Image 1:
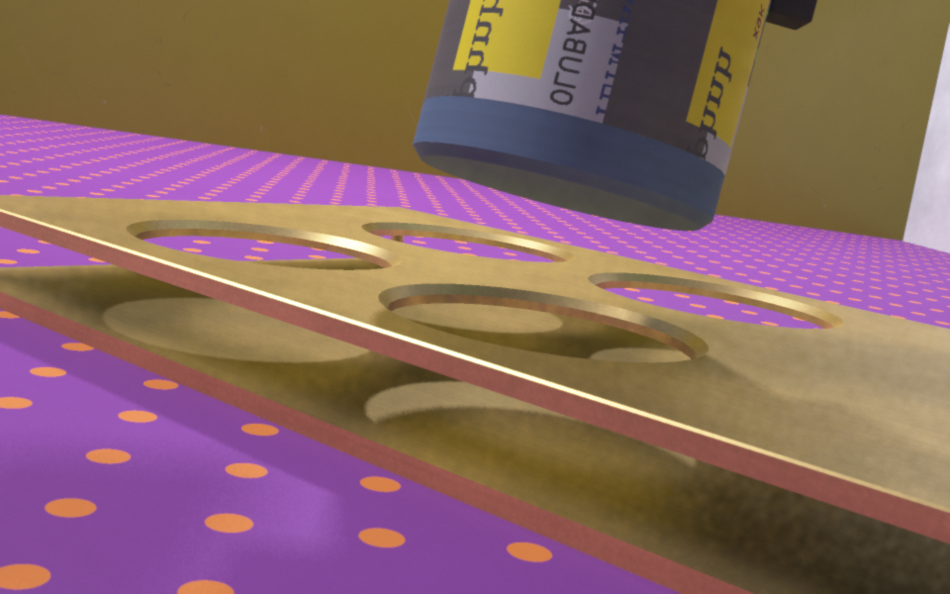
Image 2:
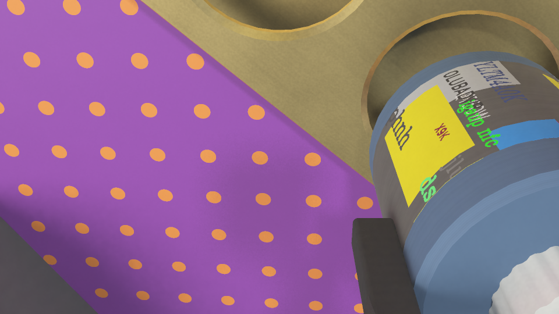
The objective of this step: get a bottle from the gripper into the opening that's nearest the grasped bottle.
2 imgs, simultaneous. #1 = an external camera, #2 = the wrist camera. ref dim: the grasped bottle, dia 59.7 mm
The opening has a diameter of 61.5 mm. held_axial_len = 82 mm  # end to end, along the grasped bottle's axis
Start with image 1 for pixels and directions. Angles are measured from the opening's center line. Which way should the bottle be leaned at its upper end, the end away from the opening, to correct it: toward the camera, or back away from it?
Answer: Toward the camera
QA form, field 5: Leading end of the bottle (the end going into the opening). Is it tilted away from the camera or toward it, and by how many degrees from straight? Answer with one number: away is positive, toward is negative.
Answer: -9°
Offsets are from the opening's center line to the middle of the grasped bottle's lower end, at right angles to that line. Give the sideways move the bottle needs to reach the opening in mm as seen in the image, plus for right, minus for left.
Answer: +0.6 mm
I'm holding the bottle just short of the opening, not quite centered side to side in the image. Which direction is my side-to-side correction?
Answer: Rightward.
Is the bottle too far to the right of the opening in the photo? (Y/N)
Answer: N
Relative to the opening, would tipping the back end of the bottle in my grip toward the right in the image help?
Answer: No
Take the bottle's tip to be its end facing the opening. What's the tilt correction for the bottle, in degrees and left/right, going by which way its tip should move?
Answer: 6° right
